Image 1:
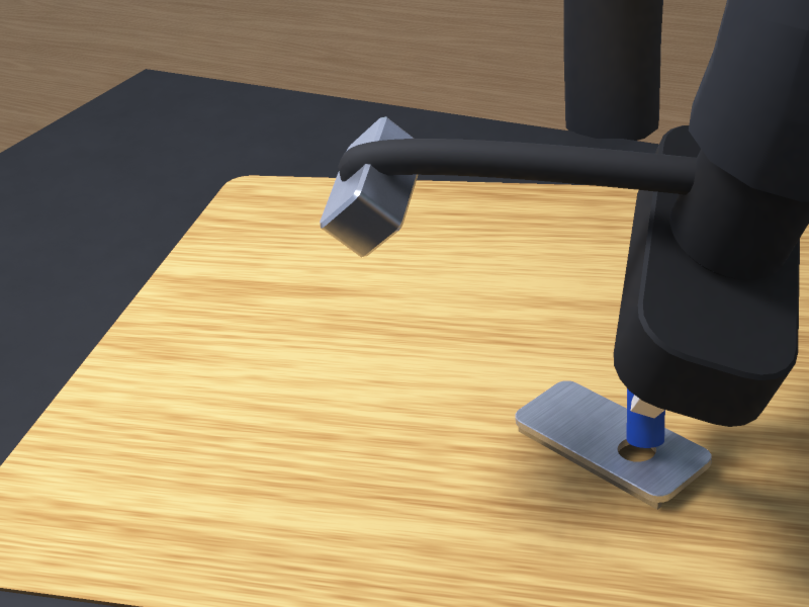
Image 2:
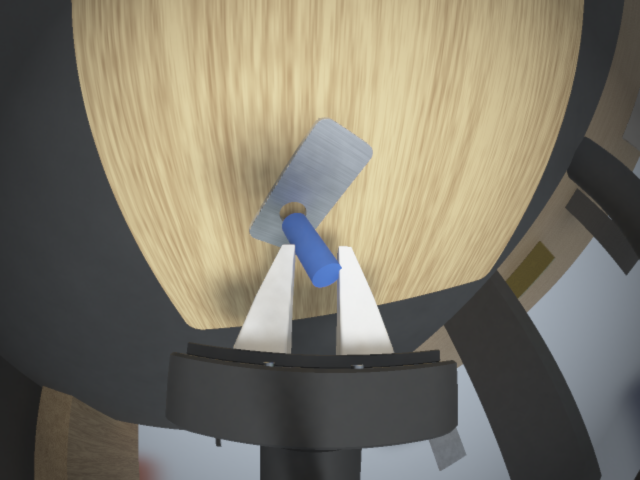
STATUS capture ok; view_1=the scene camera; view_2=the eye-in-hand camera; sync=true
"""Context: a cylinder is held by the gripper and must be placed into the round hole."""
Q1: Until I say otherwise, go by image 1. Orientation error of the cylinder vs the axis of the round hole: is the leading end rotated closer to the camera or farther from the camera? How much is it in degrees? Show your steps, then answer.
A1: Leading end at (645, 439)
10 mm back along its center line: (645, 419)
If it were straight, that would be at (645, 421)
The difference has a component of 3.3 px farther from the camera
At about 1.43 px/mm, that's 3.3 / 1.43 = 2.3 mm
Its rear end leans asin(2.3 / 10) = 13° that way, so its leading end points closer to the camera
Answer: Closer, 13°
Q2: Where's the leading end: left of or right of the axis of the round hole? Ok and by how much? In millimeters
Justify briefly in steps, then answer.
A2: Leading end at (645, 439), round hole at (636, 449)
Gap along the axis ≈ 6.0 mm
Pushed straight in, it lands at (645, 450)
Its miss has a component of 8.7 px right
Scale that way ≈ 2.29 px/mm
Offset = 8.7 / 2.29 = 3.8 mm
Answer: Right, 3.8 mm
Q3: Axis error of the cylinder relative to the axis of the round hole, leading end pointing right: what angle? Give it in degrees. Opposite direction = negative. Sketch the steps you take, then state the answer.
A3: Leading end at (645, 439)
10 mm back along its center line: (645, 419)
If it were straight, that would be at (645, 421)
The difference has a component of 0.4 px right
At about 2.33 px/mm, that's 0.4 / 2.33 = 0.2 mm
Its rear end leans asin(0.2 / 10) = 1° that way, so its leading end points left
Answer: -1
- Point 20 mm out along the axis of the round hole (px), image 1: (636, 413)
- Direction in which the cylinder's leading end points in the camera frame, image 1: [0.05, 0.94, 0.34]
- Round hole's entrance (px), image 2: (293, 213)
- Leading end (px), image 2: (294, 224)
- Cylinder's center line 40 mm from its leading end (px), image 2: (323, 269)
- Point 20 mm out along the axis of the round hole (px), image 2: (297, 234)
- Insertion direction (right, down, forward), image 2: [-0.20, -0.66, 0.72]
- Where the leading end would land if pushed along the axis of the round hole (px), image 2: (293, 218)
